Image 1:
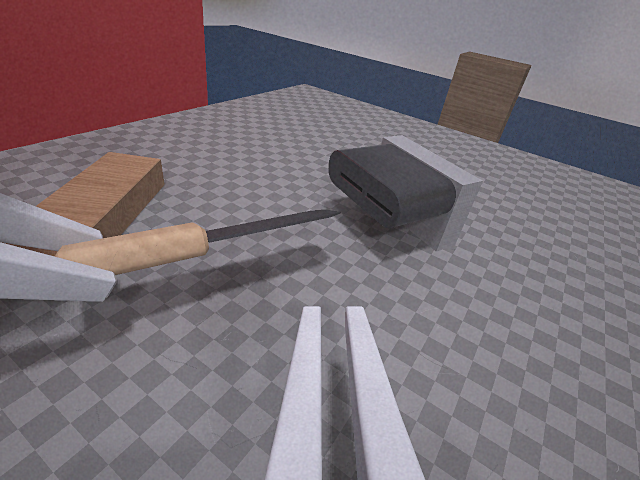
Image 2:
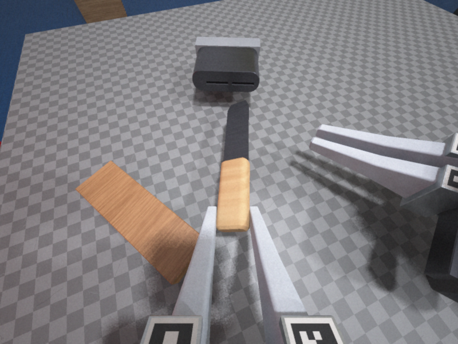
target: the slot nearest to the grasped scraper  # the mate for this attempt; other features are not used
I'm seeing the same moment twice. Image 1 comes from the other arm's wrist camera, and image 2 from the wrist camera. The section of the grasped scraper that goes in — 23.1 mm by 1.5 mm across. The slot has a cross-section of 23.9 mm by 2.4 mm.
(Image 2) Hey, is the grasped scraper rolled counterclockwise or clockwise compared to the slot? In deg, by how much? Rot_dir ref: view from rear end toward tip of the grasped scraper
Counterclockwise, 26 degrees
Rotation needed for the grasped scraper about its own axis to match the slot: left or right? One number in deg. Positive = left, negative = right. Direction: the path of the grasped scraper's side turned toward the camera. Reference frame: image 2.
-26
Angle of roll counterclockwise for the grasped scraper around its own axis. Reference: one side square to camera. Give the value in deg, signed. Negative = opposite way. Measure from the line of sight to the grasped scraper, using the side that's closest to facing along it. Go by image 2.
+25
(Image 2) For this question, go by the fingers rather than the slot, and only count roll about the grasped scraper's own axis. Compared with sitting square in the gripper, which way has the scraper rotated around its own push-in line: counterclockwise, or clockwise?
It has rotated counterclockwise, by 26 degrees.
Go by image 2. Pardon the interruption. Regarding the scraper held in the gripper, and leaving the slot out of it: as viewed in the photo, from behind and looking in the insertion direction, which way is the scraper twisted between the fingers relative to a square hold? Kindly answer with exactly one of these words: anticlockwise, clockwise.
anticlockwise
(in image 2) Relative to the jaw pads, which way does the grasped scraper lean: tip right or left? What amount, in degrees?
Right, 4 degrees
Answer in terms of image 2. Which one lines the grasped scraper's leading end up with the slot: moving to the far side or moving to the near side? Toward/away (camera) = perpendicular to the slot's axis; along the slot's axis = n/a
Near side
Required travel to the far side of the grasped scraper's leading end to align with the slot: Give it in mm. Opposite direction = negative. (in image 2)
-1.3
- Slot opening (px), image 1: [378, 204]
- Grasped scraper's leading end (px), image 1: [332, 211]
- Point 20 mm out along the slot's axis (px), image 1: [350, 210]
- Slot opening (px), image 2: [242, 83]
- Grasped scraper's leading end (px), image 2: [238, 102]
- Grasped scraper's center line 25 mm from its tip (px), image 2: [237, 120]
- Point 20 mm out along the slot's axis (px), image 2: [242, 95]
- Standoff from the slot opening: 28.9 mm
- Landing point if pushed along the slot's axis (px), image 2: [238, 84]
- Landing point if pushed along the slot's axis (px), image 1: [372, 202]
